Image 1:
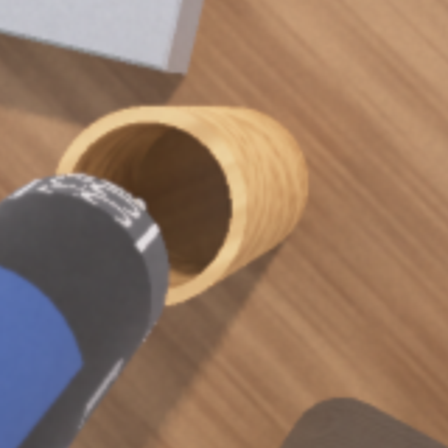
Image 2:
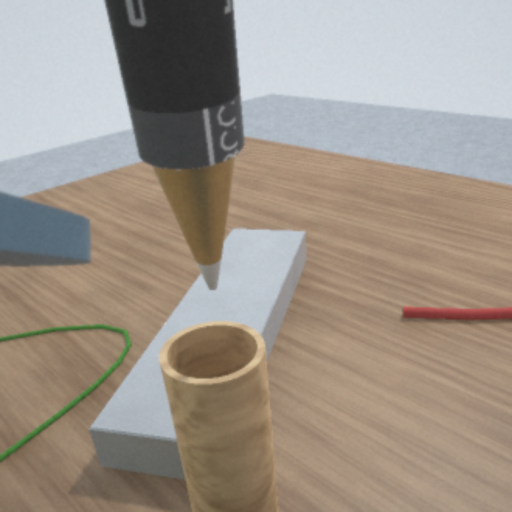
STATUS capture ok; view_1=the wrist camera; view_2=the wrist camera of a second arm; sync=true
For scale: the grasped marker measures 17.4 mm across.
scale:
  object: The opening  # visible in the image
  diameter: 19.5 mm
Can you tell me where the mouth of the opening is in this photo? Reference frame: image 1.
(147, 207)
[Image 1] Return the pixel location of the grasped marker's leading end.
(136, 207)
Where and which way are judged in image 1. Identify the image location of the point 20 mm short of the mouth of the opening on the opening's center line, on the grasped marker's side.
(108, 218)
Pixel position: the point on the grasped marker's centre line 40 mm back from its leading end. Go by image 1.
(41, 301)
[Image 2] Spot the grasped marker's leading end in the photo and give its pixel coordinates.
(212, 287)
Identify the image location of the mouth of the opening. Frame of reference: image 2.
(212, 349)
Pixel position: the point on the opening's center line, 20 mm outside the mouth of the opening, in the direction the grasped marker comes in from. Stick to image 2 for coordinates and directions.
(199, 266)
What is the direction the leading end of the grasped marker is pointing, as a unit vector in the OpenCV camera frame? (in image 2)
[0.06, 0.75, 0.66]
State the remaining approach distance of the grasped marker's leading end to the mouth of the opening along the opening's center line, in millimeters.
14.7 mm
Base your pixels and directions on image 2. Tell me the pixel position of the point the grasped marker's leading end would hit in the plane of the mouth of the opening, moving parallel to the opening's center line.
(221, 347)
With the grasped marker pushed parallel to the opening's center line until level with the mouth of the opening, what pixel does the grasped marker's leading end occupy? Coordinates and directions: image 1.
(163, 199)
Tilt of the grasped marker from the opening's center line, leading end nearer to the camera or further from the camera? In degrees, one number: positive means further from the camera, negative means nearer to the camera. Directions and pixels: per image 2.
8
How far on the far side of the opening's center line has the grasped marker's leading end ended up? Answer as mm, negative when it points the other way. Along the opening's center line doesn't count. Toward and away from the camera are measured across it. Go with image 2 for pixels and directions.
0.5
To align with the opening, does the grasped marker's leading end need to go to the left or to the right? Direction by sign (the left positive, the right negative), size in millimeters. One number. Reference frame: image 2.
2.0
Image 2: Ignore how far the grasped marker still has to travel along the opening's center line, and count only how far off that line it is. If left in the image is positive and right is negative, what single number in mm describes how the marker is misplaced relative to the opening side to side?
-2.0 mm
